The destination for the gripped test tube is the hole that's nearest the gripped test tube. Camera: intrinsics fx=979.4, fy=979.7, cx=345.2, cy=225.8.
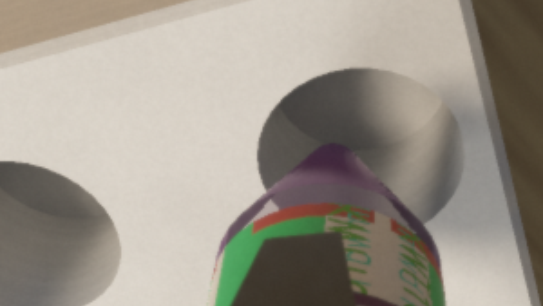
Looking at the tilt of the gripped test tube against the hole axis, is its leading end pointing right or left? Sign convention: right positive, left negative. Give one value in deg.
0
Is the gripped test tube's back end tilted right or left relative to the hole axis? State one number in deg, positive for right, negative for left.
0
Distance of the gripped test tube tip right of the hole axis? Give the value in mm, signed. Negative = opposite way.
-4.0
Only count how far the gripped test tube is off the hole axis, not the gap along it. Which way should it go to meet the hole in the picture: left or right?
Right
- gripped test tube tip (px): [333, 163]
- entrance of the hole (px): [360, 160]
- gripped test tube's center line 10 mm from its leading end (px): [331, 204]
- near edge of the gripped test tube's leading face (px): [333, 143]
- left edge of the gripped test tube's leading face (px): [309, 163]
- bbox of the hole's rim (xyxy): [257, 68, 464, 241]
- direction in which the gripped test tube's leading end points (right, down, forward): [0.01, -0.60, 0.80]
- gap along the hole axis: 0.2 mm
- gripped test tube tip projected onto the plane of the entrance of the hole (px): [333, 163]
